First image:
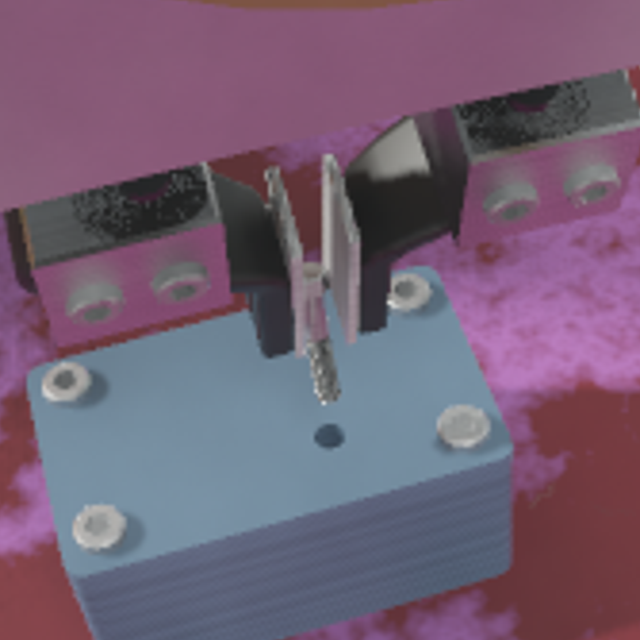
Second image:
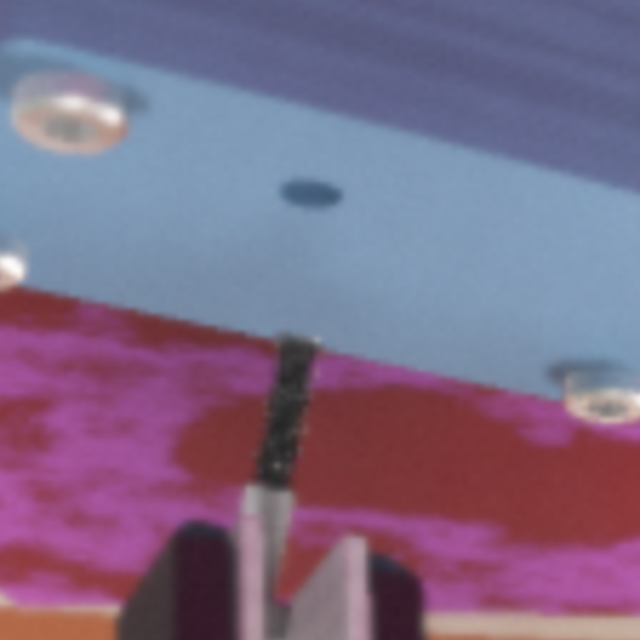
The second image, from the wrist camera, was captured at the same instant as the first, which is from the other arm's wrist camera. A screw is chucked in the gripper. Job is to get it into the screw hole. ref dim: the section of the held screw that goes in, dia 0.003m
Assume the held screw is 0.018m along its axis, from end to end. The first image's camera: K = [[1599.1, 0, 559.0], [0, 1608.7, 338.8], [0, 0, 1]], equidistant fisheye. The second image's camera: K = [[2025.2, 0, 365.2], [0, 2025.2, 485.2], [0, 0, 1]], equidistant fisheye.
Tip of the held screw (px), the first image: [329, 397]
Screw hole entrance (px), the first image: [329, 436]
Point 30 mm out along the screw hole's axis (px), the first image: [309, 275]
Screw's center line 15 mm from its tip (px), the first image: [309, 291]
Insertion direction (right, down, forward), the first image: [-0.03, 0.65, 0.76]
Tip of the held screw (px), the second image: [301, 336]
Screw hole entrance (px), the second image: [310, 194]
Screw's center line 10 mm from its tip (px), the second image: [267, 506]
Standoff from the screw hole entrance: 9.7 mm
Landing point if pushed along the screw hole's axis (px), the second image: [314, 184]
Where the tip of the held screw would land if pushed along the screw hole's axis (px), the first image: [335, 444]
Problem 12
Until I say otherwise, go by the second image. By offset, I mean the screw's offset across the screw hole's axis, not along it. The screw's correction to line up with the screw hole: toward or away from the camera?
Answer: Away
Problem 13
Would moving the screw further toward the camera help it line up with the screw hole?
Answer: No
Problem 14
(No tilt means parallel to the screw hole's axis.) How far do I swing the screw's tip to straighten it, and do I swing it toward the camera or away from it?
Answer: 17°, away from the camera
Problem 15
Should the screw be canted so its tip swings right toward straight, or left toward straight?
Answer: Left
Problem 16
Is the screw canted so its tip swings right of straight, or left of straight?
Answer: Right
